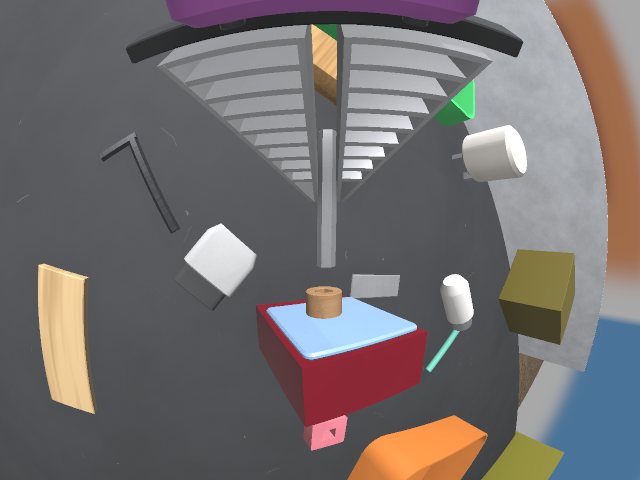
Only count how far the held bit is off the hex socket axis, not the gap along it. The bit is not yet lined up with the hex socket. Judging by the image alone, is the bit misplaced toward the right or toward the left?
Toward the right
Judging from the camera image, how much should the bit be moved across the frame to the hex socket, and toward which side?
1.1 mm toward the left
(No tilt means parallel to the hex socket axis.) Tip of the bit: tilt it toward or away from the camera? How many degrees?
Toward, 3.3°
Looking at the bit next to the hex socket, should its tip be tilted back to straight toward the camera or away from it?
Its tip should be tilted back toward the camera.
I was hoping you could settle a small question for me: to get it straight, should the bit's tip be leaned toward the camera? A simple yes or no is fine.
Yes
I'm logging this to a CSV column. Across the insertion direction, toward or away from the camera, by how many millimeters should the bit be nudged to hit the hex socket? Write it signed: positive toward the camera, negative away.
-3.3
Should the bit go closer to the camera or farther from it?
Farther
